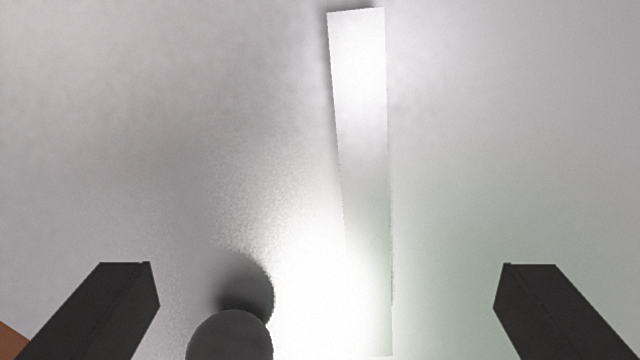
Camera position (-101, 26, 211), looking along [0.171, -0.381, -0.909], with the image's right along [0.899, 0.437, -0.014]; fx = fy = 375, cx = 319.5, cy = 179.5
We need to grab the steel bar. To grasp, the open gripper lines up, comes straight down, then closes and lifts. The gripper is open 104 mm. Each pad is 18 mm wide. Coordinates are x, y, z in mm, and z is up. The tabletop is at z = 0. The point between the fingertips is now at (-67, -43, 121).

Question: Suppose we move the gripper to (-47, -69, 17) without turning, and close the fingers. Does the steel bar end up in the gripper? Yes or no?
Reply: Yes

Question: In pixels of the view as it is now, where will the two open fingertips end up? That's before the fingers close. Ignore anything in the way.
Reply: (248, 210) and (424, 210)

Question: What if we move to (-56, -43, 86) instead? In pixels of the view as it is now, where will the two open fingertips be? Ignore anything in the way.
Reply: (220, 236) and (485, 237)

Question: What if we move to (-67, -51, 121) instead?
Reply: (149, 302) and (480, 304)

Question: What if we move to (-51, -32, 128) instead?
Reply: (210, 294) and (579, 296)

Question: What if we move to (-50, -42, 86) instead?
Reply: (233, 240) and (496, 240)

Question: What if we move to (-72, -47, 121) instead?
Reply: (139, 289) and (477, 291)

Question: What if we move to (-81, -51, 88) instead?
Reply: (150, 230) and (418, 231)
